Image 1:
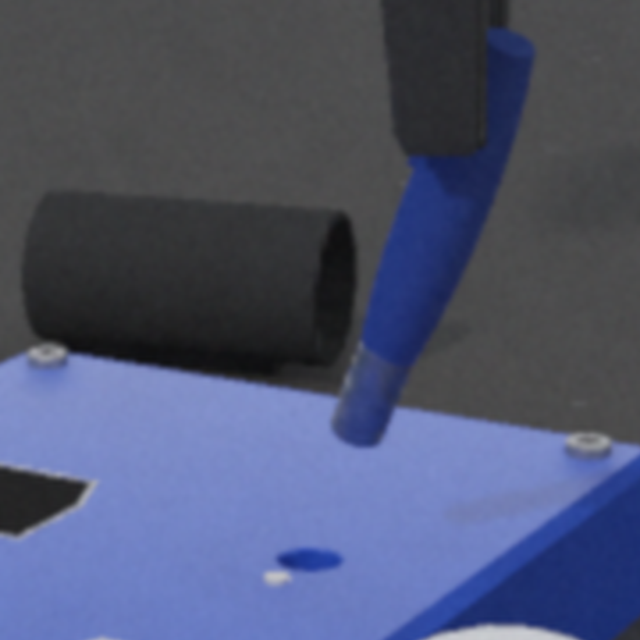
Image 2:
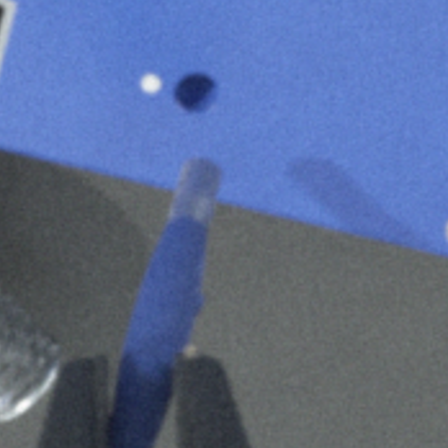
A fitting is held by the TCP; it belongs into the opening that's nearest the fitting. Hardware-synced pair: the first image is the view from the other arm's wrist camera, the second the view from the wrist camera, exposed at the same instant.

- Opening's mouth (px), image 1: (309,559)
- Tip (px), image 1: (356,431)
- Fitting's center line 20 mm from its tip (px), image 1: (435,231)
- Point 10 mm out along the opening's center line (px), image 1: (311,445)
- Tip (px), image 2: (202,169)
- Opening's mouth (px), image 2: (196,93)
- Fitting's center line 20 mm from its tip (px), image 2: (163,317)
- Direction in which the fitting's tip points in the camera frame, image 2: [0.24, -0.72, 0.65]
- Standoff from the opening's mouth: 11.4 mm
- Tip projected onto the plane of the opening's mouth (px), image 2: (197,120)
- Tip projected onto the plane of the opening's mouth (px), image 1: (353,562)

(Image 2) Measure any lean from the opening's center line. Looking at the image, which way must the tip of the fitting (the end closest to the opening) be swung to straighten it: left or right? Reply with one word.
left

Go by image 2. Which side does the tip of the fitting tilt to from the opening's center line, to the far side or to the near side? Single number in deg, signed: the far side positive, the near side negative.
-19

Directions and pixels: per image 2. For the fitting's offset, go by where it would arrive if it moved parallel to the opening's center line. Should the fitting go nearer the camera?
Yes
